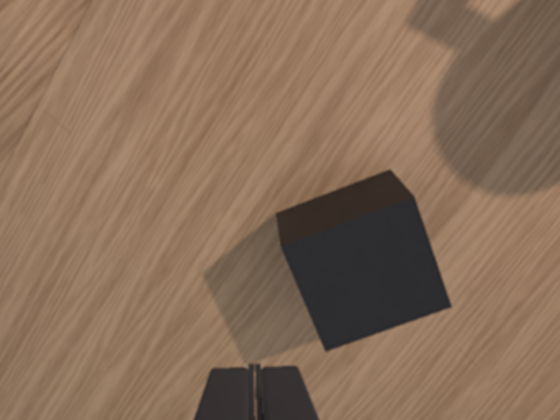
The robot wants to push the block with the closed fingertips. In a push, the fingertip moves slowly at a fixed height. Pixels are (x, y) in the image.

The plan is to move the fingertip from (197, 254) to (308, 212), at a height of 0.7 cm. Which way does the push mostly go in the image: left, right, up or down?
right

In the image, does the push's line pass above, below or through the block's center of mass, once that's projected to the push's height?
Above it

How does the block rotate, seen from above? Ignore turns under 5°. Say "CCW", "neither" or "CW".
CW
